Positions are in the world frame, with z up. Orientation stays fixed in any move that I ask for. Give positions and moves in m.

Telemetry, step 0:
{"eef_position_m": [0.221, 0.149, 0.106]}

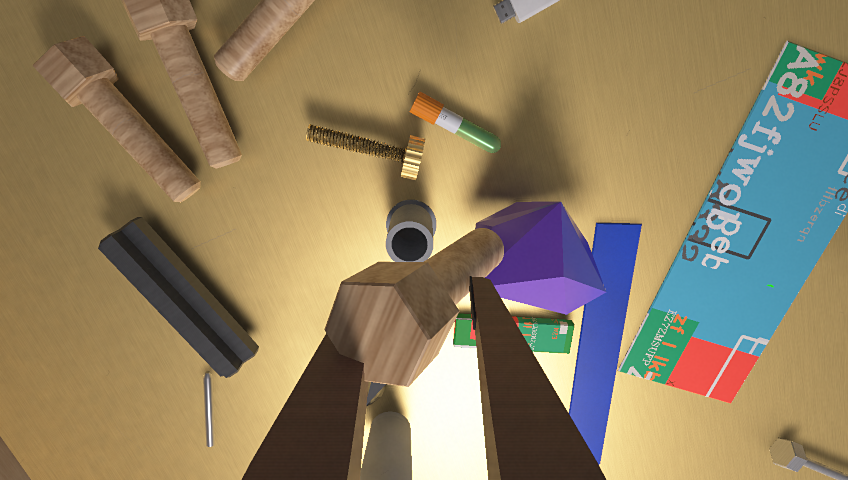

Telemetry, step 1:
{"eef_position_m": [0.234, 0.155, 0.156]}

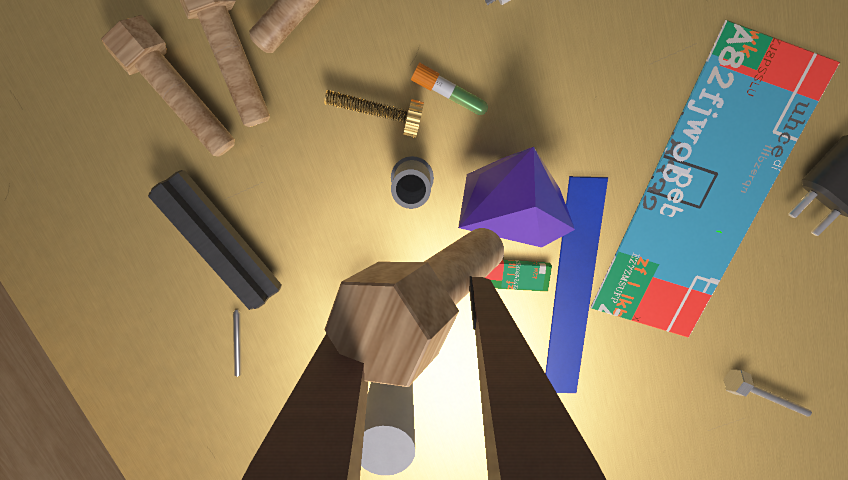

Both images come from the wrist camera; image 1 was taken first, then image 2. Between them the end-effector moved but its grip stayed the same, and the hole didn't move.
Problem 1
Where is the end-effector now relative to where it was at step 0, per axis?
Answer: [0.013, 0.006, 0.050]

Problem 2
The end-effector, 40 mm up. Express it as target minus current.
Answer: [0.000, 0.000, 0.040]
